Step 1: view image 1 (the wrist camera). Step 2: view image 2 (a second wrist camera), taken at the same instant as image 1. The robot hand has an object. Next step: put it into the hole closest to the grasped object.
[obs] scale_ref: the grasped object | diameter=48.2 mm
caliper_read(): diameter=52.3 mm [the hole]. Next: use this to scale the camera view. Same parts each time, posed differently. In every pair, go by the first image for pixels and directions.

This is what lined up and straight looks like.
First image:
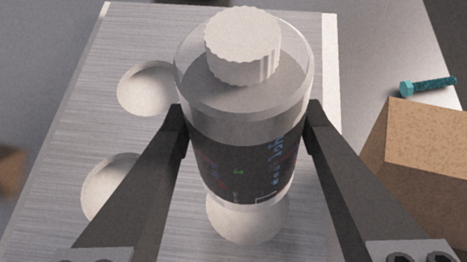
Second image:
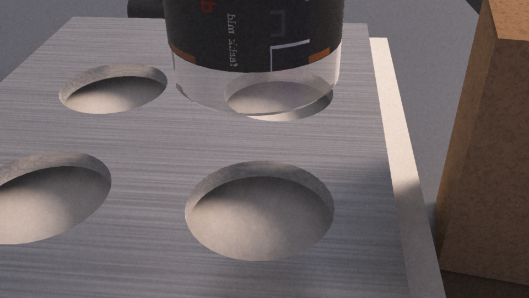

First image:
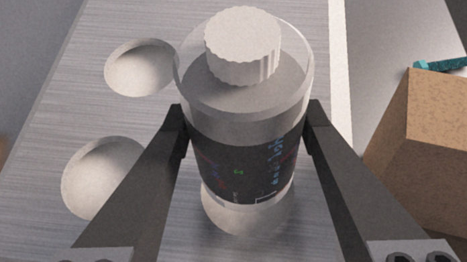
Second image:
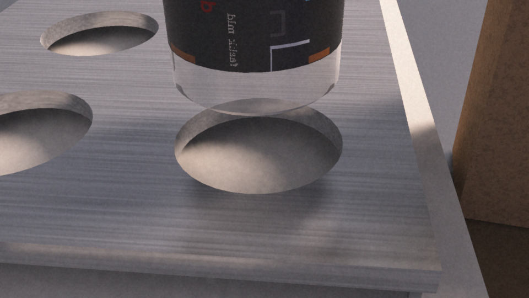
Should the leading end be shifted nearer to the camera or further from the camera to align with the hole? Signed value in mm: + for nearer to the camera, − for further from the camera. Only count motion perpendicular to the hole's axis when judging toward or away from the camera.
3.5

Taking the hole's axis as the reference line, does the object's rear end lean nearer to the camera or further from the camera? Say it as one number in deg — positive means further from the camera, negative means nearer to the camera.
0

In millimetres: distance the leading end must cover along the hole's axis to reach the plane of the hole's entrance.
20.0 mm

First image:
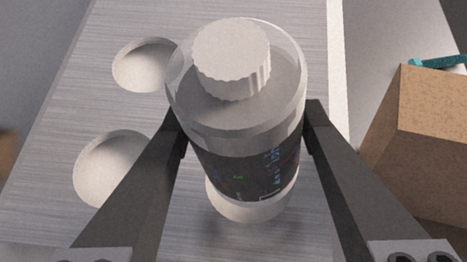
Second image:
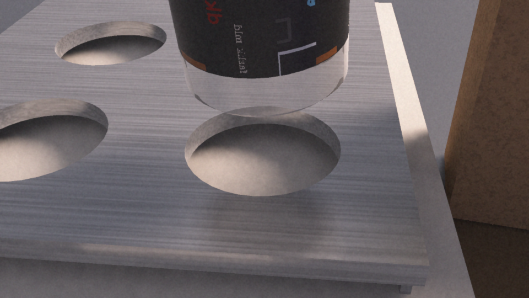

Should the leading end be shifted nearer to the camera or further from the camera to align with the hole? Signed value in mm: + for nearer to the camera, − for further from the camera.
-2.7

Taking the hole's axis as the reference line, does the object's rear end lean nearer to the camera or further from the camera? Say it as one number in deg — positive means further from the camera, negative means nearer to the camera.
-5

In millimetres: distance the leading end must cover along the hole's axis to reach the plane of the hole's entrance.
28.3 mm

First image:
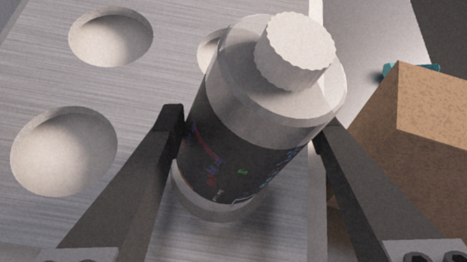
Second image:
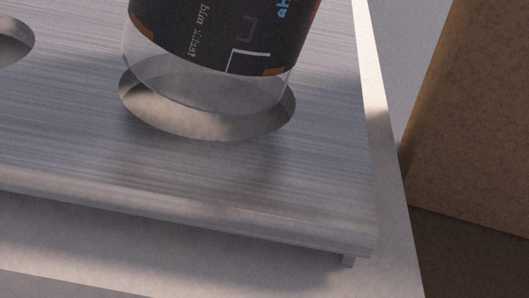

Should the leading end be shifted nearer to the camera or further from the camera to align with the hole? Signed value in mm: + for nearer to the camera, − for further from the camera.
0.6

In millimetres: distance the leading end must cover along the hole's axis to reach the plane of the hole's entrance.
5.5 mm

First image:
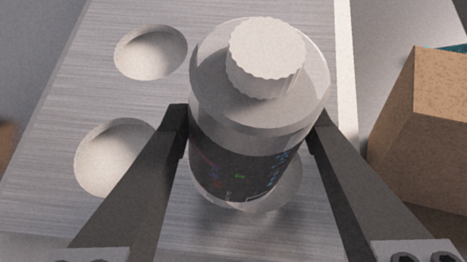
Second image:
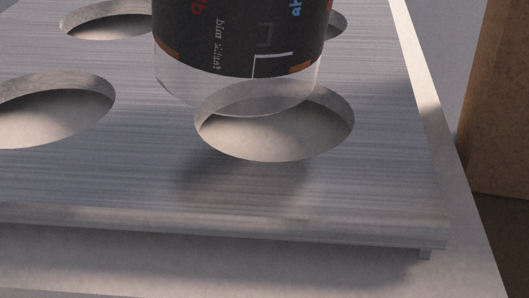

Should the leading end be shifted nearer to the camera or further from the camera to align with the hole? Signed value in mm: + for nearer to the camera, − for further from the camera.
-5.3

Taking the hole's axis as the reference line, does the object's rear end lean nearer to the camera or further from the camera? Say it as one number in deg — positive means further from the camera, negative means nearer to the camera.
-4

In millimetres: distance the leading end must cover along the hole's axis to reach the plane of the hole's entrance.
18.0 mm

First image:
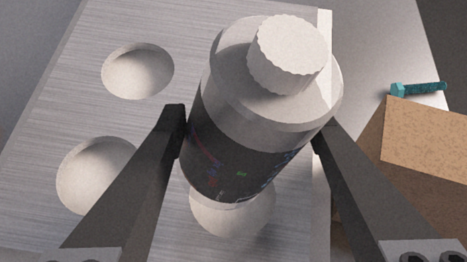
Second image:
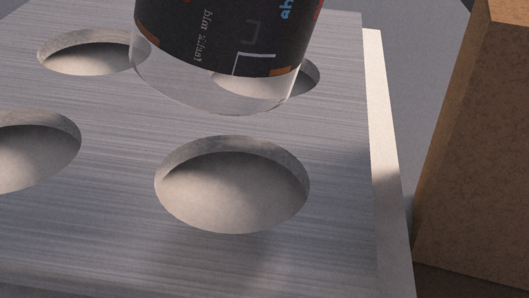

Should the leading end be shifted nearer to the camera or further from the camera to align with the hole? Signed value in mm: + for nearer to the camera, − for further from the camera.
0.7

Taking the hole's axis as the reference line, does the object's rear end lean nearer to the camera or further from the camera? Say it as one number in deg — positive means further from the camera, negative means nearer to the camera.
-1

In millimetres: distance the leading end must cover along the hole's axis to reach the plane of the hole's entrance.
39.1 mm
